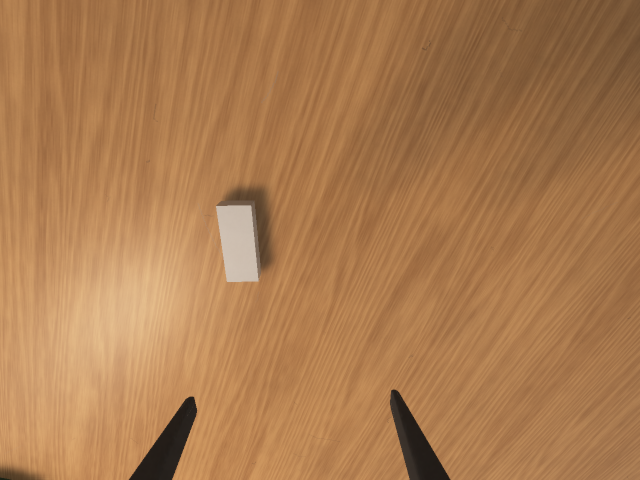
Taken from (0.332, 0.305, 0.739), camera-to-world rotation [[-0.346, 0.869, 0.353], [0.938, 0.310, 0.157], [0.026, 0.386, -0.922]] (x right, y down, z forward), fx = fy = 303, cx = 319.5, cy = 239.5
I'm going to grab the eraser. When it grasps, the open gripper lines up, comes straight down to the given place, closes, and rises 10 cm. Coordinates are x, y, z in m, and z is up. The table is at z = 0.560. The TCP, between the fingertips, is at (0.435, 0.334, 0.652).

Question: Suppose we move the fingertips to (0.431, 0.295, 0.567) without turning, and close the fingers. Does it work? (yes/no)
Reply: yes
